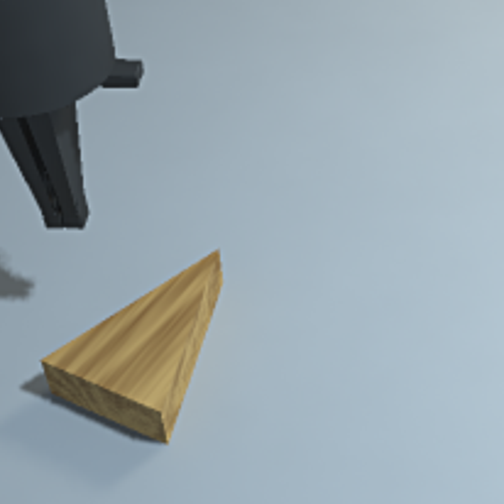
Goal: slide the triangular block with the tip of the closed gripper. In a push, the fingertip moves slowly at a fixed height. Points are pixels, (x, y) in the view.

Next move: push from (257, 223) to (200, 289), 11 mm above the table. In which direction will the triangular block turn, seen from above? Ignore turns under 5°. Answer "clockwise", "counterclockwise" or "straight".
straight
